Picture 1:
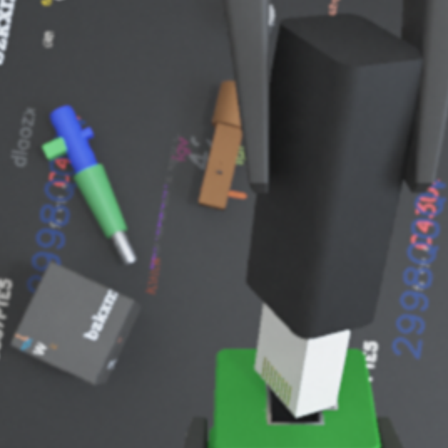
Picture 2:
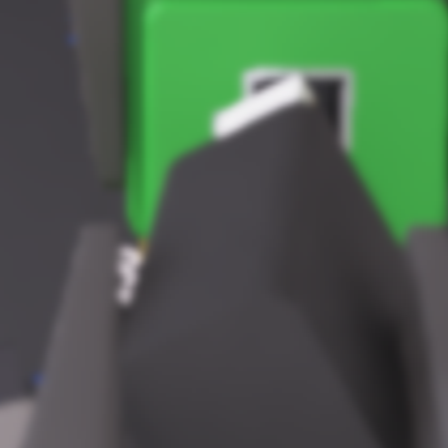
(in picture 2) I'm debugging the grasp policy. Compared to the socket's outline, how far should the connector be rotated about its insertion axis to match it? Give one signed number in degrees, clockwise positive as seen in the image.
29°
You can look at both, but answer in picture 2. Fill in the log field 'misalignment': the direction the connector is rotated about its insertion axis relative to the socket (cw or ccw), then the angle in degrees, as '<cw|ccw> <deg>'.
ccw 29
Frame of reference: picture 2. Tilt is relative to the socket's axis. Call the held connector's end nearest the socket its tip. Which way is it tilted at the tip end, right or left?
right
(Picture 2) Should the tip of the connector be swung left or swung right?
It should be swung left.
